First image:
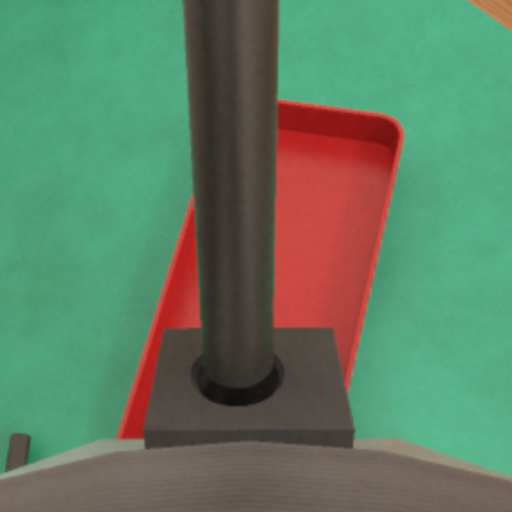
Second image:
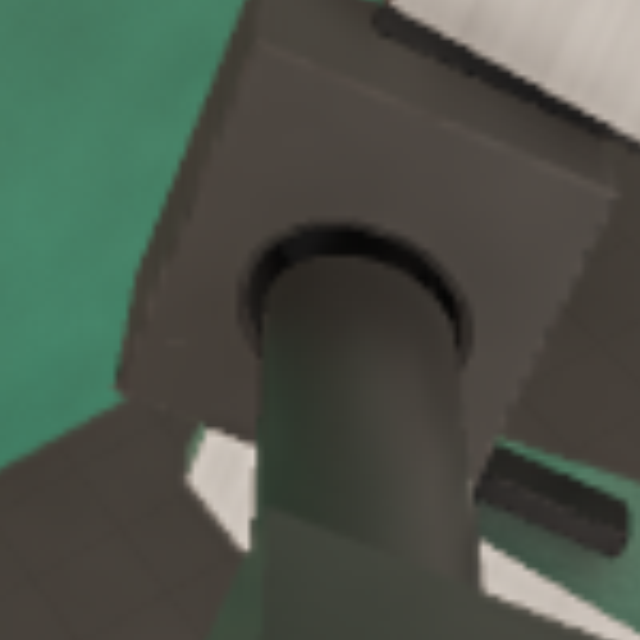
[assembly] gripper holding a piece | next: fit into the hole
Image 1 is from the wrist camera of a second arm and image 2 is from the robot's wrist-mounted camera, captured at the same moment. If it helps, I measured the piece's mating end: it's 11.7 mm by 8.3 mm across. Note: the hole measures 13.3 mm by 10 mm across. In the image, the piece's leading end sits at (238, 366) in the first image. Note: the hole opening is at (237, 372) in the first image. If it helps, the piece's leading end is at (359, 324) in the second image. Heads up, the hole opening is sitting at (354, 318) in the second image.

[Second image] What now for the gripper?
It's lined up and straight, so push it straight in.
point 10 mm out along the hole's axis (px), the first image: (236, 294)
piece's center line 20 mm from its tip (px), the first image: (234, 193)
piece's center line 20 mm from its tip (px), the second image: (363, 459)
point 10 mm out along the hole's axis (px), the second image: (356, 379)
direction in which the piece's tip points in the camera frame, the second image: [0.02, -0.53, 0.85]
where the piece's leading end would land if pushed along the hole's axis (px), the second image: (359, 318)
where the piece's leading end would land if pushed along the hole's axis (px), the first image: (238, 373)
